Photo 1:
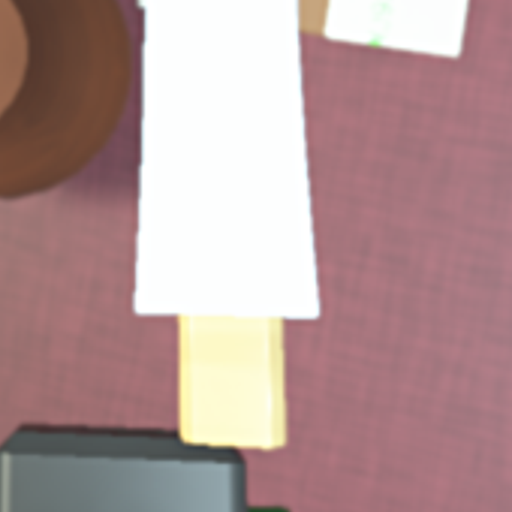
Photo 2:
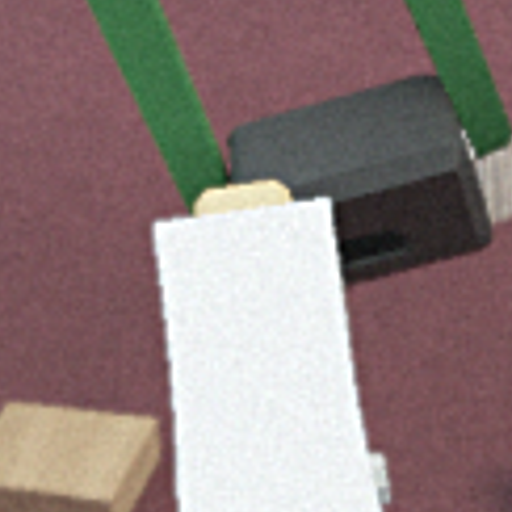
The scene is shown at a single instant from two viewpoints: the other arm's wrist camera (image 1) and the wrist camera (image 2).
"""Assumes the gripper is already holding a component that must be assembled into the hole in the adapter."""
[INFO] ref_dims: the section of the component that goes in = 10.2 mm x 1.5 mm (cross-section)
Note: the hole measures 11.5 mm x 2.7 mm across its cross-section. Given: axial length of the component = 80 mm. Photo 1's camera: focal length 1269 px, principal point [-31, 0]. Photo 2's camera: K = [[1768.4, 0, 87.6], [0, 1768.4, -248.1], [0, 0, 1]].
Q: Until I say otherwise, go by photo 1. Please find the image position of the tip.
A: [232, 443]

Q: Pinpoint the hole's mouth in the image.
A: [135, 430]

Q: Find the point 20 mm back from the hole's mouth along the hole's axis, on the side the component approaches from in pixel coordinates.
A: [135, 244]

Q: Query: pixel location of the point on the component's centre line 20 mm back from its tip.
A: [227, 240]

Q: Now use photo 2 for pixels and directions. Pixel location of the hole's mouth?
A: [355, 252]

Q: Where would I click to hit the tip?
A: [240, 191]

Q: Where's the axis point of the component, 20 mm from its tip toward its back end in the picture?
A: [254, 301]

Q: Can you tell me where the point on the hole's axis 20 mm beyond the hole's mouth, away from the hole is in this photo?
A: [382, 370]

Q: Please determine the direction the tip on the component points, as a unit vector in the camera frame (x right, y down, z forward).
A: [0.02, -0.29, 0.96]

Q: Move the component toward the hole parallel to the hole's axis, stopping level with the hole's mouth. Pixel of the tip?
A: [240, 190]

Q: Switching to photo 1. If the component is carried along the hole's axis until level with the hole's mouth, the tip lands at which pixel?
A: [232, 445]

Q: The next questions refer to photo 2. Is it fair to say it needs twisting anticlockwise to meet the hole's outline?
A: Yes

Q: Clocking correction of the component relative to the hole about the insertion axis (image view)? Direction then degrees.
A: CCW 8 deg

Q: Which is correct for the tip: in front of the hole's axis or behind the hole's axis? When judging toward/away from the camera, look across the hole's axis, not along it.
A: in front

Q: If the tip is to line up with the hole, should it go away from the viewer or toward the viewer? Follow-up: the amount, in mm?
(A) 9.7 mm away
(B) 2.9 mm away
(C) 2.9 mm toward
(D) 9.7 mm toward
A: A
